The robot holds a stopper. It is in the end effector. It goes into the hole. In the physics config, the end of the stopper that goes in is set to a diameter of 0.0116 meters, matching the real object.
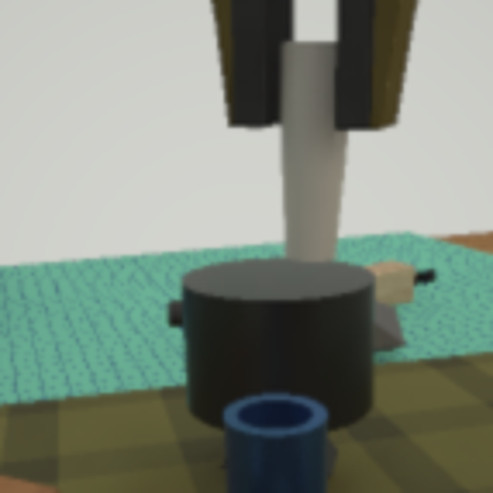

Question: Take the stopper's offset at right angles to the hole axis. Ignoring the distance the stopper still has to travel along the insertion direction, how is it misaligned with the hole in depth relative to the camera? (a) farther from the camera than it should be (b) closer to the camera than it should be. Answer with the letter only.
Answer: a
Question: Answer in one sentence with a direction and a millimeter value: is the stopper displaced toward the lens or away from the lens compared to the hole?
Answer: It is displaced 22.7 mm away from the lens.
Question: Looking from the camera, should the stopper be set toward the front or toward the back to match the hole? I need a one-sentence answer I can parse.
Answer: It should be set toward the front.
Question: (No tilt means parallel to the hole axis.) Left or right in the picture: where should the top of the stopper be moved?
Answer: Left
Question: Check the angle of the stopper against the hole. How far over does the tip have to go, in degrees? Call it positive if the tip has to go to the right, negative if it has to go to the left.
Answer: +2°
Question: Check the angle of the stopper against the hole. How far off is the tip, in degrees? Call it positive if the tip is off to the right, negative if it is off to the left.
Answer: -2°
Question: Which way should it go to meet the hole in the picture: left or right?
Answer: Left
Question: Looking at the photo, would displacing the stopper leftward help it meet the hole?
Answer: Yes
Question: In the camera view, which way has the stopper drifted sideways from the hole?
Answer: To the right
